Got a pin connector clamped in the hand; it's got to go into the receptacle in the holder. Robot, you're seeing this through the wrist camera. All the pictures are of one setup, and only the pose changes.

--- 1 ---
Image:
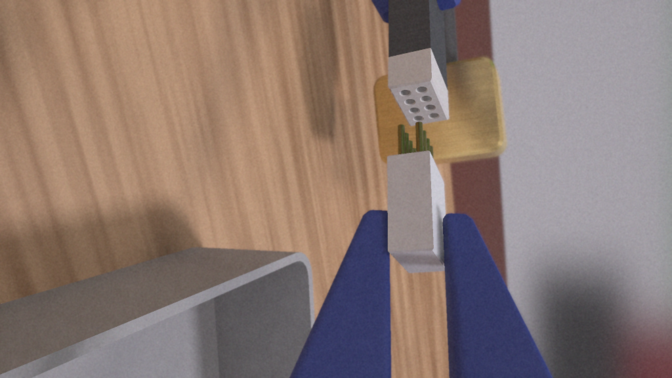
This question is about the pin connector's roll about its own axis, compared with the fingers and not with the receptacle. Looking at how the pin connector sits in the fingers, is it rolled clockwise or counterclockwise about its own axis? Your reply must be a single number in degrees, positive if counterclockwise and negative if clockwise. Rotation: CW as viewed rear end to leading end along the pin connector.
23

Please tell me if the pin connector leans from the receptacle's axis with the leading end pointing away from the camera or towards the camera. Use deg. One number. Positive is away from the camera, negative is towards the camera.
-3

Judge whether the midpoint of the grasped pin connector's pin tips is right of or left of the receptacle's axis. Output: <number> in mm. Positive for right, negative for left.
-1.0

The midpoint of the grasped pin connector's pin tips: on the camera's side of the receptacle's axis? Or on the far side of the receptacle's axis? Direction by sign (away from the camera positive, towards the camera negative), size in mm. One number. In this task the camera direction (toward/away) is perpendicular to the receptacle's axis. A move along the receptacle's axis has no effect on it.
-4.6

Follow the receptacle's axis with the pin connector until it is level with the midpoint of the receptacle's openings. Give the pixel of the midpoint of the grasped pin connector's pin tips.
(414, 93)

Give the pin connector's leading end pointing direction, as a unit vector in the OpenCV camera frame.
[0.03, -0.92, 0.38]

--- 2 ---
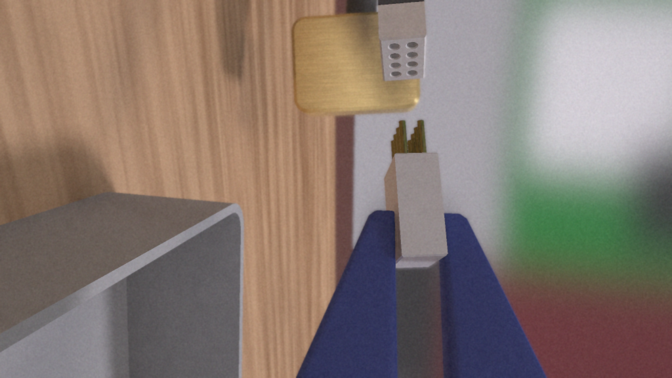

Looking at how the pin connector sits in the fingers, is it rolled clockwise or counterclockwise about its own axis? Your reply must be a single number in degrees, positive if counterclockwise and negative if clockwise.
0

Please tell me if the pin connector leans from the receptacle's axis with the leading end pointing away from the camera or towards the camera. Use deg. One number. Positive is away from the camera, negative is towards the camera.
-4

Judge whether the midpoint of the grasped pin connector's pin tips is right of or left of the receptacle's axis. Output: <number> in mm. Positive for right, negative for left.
-0.1

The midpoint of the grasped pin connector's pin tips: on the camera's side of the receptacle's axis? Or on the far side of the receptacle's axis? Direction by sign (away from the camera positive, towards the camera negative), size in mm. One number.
0.3

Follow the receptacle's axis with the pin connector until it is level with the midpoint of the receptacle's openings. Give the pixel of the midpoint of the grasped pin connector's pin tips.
(403, 61)

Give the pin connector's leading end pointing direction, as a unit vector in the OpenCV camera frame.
[-0.04, -0.96, 0.27]

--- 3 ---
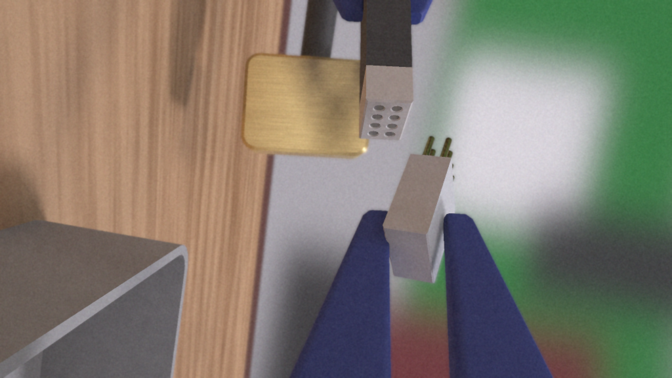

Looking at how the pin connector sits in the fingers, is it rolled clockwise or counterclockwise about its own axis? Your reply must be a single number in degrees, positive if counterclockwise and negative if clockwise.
15

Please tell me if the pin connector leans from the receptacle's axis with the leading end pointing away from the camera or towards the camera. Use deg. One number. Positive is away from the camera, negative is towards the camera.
20

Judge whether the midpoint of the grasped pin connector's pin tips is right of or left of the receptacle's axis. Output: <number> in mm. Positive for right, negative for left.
11.5

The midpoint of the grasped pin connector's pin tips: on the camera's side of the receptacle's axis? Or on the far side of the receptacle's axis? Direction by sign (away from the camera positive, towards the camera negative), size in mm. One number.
5.9

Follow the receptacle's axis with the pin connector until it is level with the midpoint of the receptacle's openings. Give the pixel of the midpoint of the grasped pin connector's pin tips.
(440, 133)

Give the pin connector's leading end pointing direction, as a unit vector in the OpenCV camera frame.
[0.34, -0.72, 0.61]

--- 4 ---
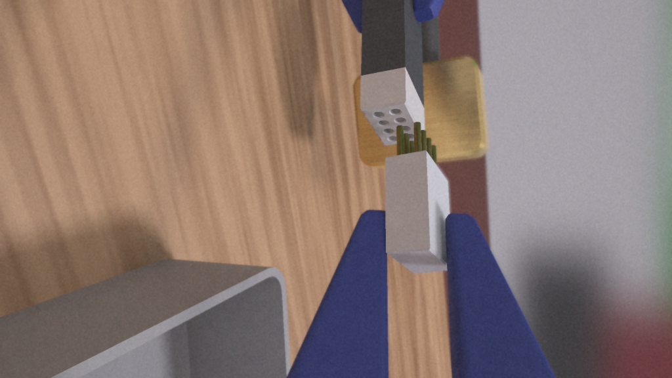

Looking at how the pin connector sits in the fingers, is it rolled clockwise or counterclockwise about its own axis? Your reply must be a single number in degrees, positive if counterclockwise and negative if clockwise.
28

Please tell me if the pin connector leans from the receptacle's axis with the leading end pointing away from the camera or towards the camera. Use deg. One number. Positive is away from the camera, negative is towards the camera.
-1

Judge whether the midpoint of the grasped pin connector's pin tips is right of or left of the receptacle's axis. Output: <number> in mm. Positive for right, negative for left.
4.5

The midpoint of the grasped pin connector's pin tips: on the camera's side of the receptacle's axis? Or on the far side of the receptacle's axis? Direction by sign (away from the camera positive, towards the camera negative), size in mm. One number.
-0.5

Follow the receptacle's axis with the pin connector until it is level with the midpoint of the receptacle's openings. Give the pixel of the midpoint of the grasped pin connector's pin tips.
(416, 124)

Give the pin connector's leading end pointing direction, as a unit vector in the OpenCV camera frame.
[0.03, -0.92, 0.38]

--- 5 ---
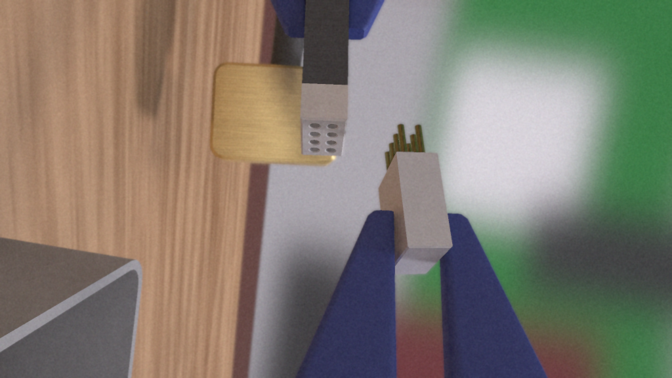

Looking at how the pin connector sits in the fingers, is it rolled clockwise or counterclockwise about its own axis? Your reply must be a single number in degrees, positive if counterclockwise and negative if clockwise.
-6

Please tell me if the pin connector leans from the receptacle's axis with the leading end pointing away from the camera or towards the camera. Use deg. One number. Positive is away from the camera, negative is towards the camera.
3

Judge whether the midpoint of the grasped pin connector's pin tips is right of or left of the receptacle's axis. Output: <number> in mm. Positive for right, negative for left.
16.2

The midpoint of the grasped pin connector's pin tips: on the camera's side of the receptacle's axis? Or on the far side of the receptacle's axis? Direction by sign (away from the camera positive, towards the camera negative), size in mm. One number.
-0.8

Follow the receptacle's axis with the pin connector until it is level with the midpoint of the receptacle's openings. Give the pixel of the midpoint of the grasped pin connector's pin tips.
(402, 136)

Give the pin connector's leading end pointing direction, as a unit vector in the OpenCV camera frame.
[-0.06, -0.90, 0.44]

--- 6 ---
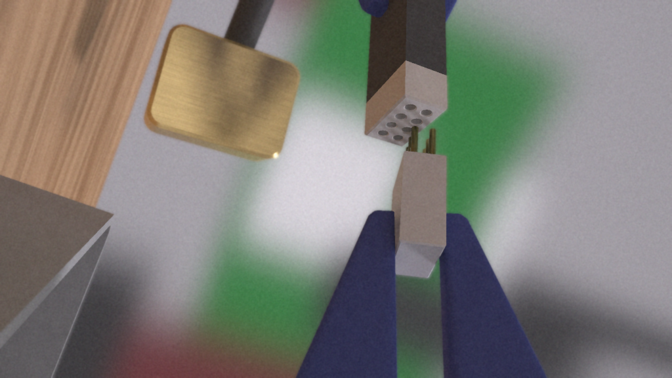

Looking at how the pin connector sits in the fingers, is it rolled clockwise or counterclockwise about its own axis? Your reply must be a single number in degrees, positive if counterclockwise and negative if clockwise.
0

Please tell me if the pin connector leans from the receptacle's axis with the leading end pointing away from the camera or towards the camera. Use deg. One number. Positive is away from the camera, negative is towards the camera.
5

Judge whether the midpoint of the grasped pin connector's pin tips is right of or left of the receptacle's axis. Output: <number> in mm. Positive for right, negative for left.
3.0

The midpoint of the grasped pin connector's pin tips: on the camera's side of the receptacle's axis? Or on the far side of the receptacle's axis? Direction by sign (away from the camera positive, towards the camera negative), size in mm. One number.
6.7

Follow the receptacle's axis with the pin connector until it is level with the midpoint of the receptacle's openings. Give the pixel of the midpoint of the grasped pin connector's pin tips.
(419, 141)

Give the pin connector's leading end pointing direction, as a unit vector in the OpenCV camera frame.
[0.10, -0.86, 0.50]

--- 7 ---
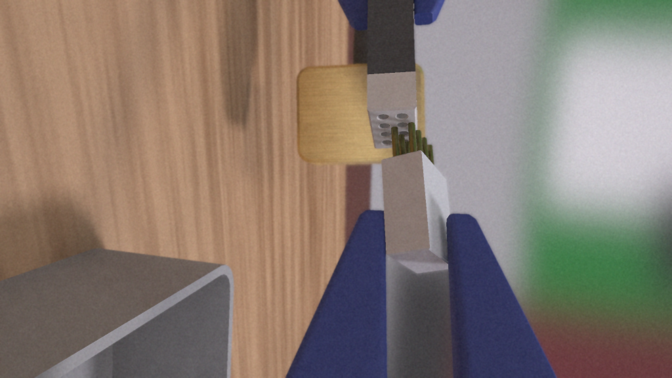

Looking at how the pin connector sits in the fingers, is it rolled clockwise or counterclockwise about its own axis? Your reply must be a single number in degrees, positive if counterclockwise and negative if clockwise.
30

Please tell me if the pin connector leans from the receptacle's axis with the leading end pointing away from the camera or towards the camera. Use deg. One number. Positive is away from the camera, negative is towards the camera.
0

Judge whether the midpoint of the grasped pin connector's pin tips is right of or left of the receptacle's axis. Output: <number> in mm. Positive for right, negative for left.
3.6

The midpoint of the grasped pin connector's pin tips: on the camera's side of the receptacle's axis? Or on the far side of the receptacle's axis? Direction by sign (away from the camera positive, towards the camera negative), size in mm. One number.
2.5

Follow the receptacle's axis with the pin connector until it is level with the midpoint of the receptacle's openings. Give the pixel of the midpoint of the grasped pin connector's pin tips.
(412, 135)

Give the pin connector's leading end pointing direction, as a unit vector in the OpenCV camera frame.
[-0.02, -0.92, 0.39]

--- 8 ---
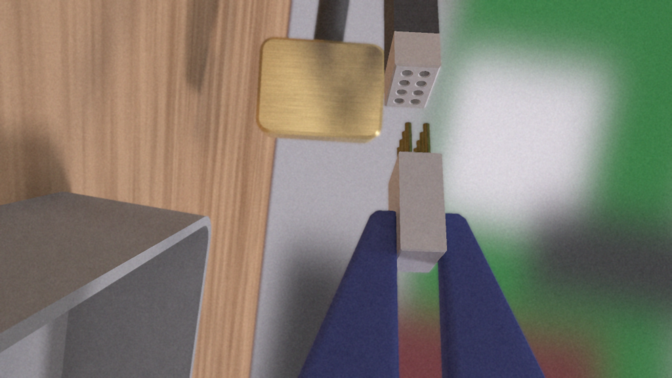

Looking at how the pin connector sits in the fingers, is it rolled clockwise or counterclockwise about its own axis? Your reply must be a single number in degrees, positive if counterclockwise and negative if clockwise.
0

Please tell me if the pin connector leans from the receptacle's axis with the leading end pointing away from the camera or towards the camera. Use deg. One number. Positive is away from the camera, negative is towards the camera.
0

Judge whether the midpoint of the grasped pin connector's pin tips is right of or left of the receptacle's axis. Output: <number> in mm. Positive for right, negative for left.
0.0

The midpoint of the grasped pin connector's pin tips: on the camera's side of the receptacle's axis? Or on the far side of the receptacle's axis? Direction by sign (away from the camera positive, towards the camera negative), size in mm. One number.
0.0

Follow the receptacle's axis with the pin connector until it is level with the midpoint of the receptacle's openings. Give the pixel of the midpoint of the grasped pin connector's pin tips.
(411, 88)

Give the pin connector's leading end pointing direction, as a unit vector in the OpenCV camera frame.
[0.03, -0.92, 0.38]
